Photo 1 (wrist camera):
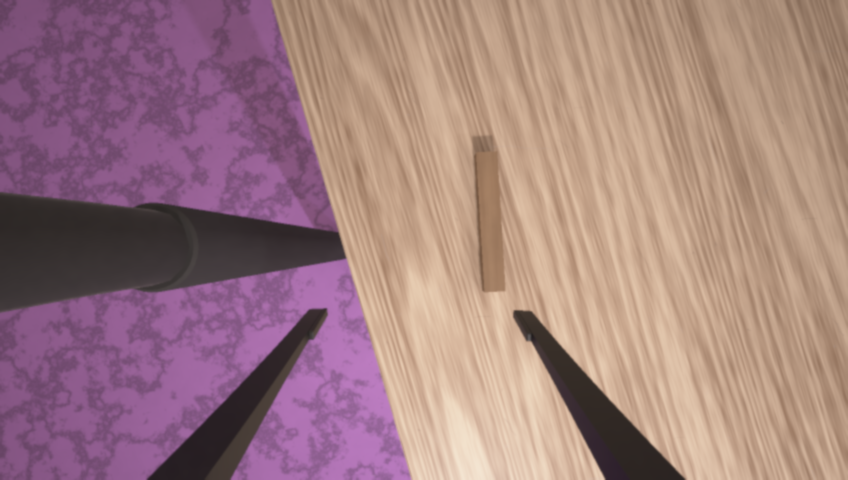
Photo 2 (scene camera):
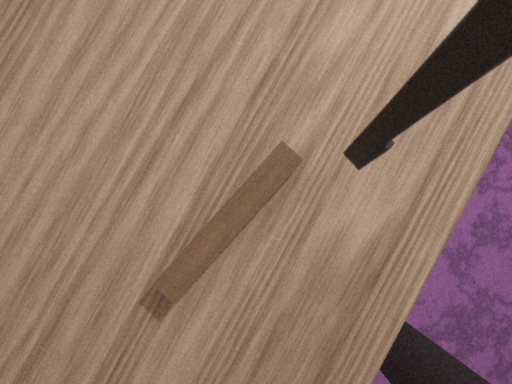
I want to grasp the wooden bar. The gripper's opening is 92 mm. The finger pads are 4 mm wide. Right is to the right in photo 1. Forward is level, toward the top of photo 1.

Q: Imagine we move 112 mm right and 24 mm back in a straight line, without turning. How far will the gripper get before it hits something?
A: All the way
